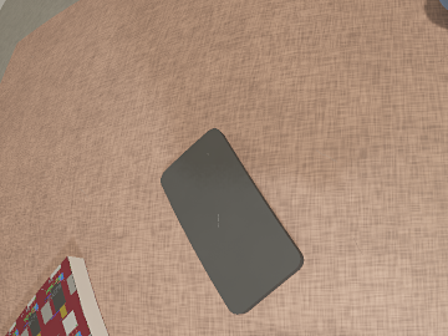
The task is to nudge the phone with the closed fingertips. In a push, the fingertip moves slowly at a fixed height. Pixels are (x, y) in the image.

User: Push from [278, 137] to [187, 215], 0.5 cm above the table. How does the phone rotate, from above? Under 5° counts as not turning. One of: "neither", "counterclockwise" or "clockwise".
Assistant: counterclockwise
